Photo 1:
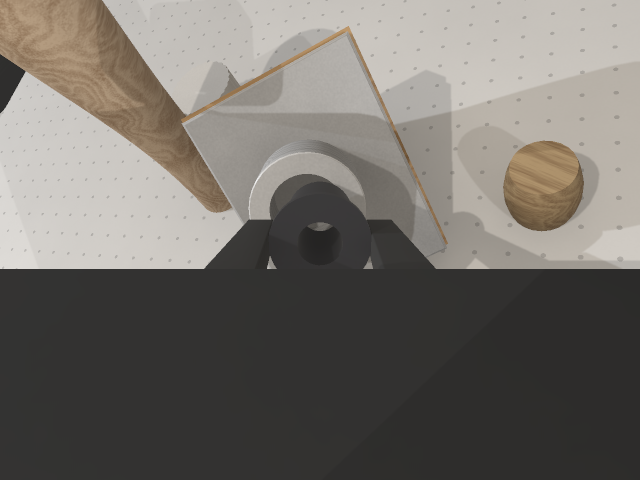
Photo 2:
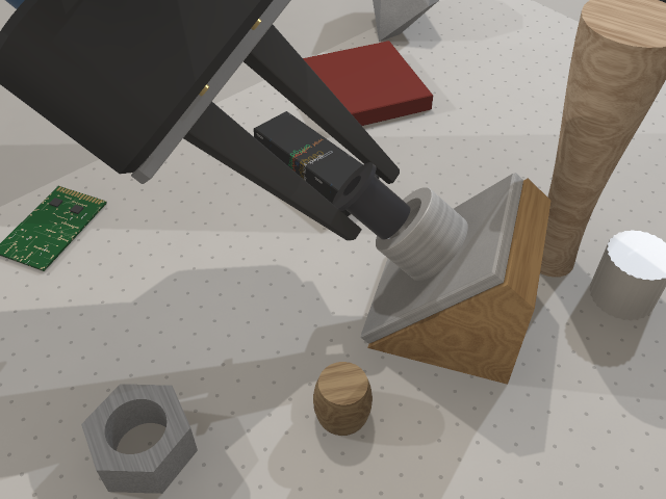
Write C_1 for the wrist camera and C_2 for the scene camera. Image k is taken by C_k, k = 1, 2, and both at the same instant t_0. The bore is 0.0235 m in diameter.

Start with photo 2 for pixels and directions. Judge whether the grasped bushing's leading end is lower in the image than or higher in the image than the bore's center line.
lower
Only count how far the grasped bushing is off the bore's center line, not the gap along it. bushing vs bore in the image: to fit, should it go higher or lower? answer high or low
high
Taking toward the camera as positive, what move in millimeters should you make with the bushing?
-1.4 mm
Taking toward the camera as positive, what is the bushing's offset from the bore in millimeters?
1.4 mm
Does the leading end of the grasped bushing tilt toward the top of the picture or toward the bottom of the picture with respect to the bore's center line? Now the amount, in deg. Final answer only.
0 degrees
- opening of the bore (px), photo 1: (307, 211)
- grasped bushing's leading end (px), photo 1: (320, 212)
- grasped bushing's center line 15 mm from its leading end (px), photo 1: (320, 229)
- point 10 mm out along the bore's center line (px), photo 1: (306, 221)
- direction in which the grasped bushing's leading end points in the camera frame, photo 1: [0.00, -0.35, 0.94]
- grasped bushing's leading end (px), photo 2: (395, 222)
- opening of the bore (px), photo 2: (402, 218)
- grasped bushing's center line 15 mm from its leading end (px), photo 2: (370, 201)
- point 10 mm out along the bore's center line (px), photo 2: (386, 204)
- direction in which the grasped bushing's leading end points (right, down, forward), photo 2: [0.74, 0.60, 0.32]
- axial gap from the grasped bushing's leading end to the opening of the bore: 2.1 mm
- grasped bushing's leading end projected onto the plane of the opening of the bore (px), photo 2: (398, 225)
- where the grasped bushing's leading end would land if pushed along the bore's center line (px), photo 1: (320, 210)
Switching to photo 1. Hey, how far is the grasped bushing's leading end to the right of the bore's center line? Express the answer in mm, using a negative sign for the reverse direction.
3.9
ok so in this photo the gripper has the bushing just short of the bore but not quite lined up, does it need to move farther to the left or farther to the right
farther to the left
